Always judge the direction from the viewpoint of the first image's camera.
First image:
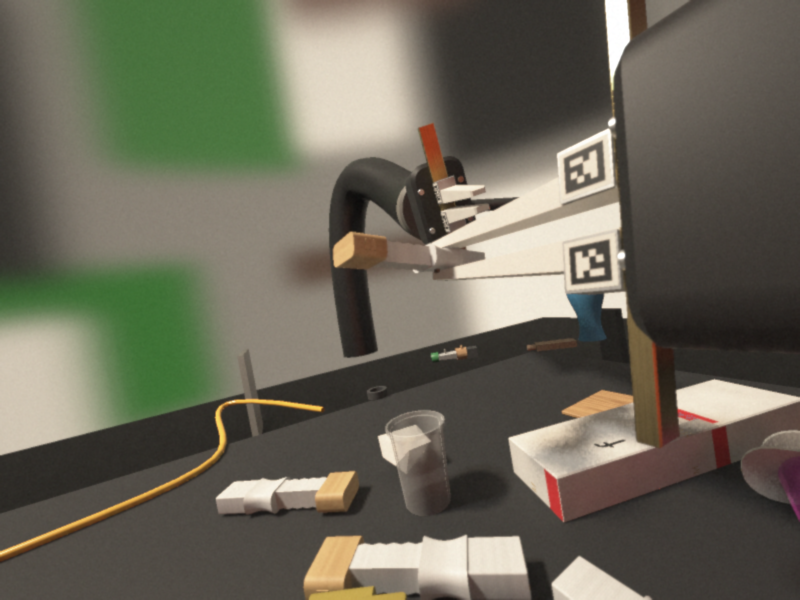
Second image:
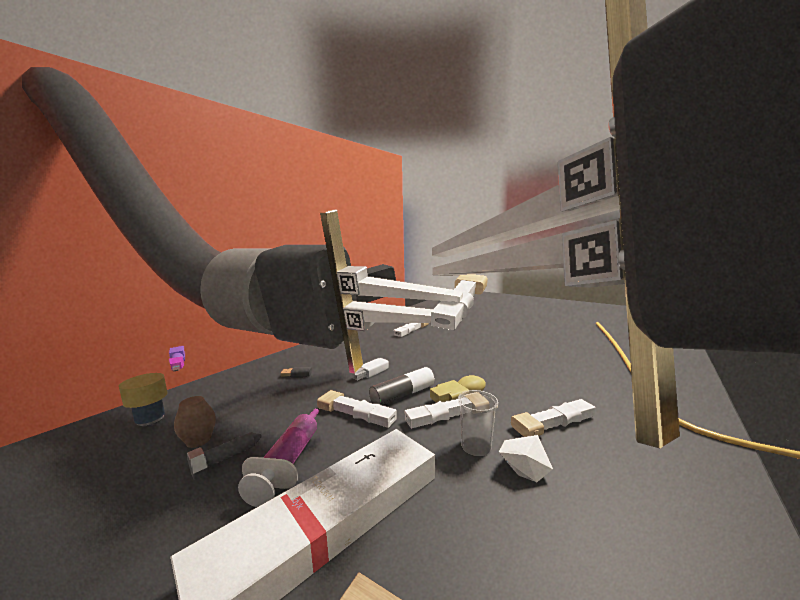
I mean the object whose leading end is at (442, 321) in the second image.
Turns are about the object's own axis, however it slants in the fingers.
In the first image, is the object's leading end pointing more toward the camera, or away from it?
Away

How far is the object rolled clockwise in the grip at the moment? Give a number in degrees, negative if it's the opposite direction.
-5
